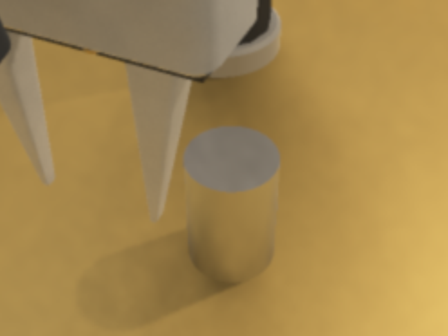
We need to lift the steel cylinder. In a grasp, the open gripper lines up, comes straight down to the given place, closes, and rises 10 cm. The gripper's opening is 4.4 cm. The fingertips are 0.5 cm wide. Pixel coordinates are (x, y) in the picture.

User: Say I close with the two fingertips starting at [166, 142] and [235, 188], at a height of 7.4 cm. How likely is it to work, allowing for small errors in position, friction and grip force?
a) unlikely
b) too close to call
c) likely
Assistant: a
